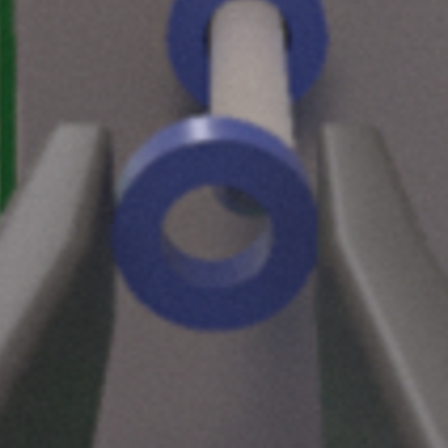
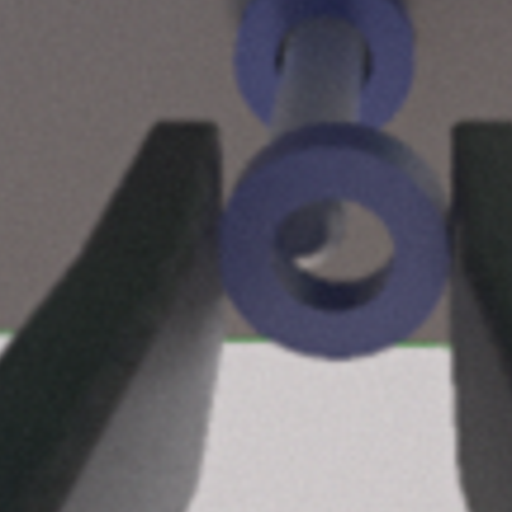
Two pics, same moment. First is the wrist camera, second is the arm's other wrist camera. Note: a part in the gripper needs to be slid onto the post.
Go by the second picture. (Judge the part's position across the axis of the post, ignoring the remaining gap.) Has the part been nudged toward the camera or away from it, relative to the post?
Toward it
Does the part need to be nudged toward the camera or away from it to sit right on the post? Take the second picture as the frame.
Away from it
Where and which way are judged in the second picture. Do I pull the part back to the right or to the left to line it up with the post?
left
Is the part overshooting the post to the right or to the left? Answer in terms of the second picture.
right
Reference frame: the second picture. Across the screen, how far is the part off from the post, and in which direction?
2.6 mm to the right
